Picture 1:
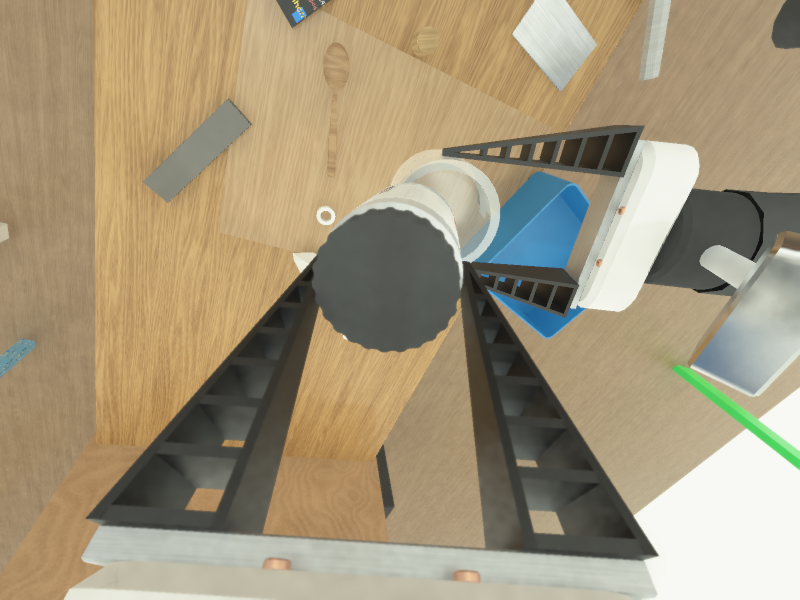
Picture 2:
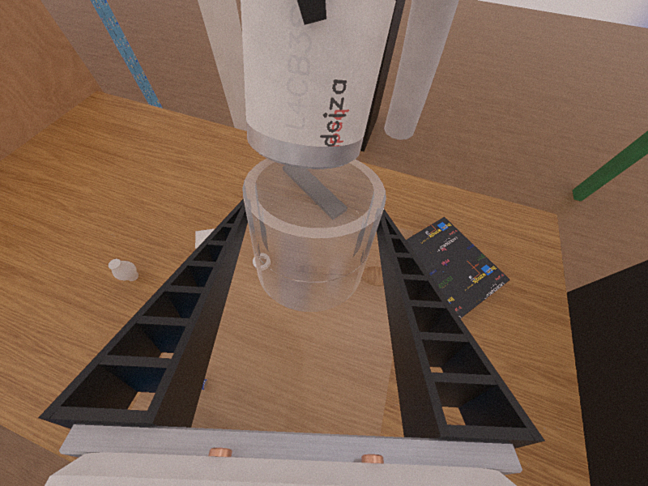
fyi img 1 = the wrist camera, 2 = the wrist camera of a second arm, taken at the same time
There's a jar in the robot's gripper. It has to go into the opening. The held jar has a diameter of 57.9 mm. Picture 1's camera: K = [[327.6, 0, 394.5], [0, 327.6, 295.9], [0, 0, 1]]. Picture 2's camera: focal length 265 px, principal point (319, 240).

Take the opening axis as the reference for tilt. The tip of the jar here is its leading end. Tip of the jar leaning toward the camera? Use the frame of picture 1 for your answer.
No

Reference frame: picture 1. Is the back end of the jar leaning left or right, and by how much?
Left, 6°

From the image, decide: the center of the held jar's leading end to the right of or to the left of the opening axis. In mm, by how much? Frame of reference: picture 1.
22 mm left
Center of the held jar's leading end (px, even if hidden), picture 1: (407, 232)
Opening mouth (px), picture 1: (442, 220)
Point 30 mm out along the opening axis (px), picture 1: (449, 235)
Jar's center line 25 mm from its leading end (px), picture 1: (403, 243)
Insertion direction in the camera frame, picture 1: [0.01, -0.48, 0.88]
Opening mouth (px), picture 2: (315, 185)
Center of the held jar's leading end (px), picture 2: (304, 145)
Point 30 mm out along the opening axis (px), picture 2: (319, 126)
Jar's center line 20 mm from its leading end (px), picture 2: (308, 103)
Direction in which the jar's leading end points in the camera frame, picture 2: [-0.13, 0.75, 0.65]
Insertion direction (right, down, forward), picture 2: [-0.07, 0.67, 0.74]
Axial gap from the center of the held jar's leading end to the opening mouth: 10 mm
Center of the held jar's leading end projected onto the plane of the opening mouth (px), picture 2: (304, 161)
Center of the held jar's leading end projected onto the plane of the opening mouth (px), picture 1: (407, 227)
